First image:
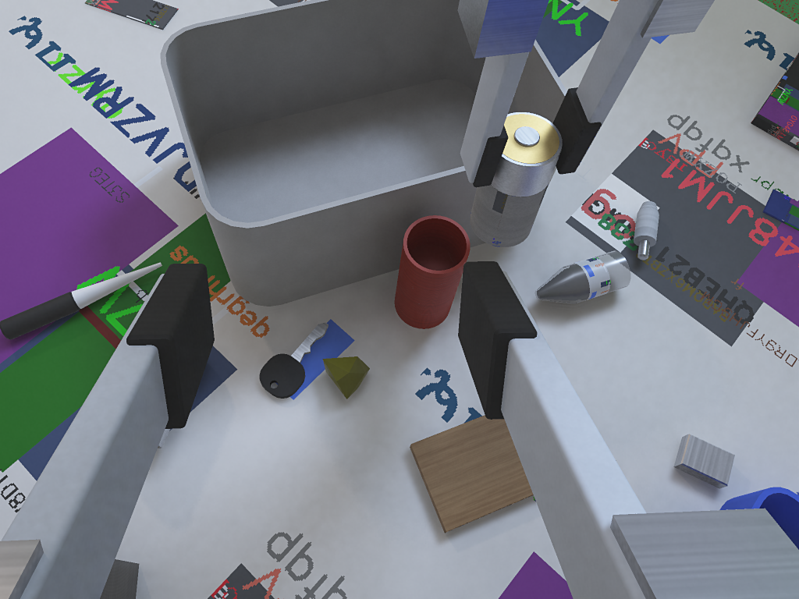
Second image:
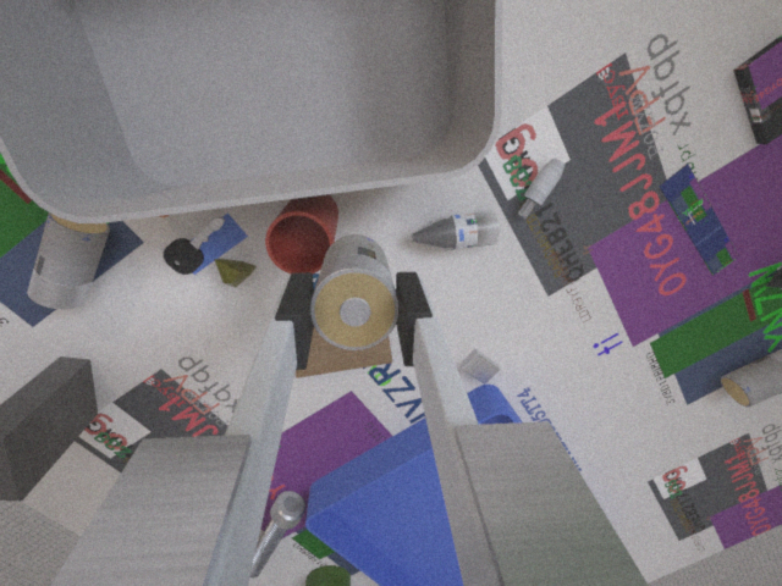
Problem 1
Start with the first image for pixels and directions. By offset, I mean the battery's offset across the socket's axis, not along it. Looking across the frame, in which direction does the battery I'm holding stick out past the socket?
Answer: To the right.
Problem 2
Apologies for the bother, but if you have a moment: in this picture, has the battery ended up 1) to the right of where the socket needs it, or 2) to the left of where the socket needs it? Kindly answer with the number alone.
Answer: 1
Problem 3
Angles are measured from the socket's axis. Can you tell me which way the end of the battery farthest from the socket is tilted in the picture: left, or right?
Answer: Left
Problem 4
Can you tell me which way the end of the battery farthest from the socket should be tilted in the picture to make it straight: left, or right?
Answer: Right
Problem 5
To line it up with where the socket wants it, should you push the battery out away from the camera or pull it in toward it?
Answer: Pull in
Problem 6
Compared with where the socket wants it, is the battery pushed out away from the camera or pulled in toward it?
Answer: Pushed out
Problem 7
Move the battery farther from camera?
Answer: No
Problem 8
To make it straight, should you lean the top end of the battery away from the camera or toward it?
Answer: toward
